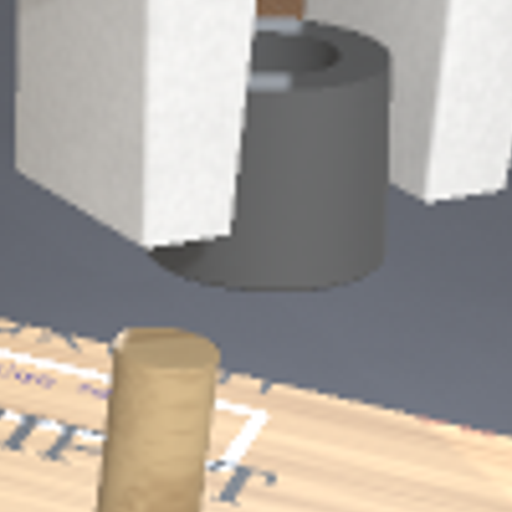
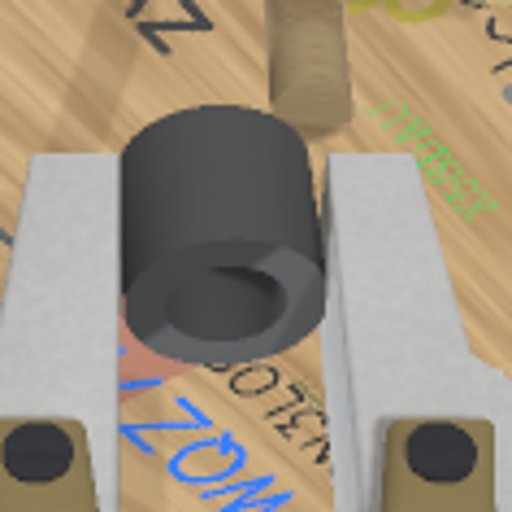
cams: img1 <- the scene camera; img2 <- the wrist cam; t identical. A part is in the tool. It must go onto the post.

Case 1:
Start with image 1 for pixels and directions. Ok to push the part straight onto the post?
No. Swing the part's back end 5.2° to the right, pivoting on its leading end. Shift the part 5.2 mm to the left and 6.3 mm toward the viewer. Then push it straight on.
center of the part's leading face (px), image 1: [263, 251]
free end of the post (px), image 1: [167, 347]
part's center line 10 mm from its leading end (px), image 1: [266, 102]
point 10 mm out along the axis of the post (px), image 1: [184, 200]
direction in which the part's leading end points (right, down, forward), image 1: [0.02, 0.98, 0.22]
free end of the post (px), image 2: [312, 113]
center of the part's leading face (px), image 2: [212, 168]
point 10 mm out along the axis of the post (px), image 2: [320, 203]
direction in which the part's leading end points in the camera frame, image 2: [-0.05, -0.75, 0.66]
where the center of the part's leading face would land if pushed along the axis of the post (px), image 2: [210, 125]
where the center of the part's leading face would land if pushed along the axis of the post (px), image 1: [254, 321]
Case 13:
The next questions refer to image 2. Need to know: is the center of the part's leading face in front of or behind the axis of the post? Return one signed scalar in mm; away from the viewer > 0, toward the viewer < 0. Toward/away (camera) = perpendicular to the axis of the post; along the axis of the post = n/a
0.6
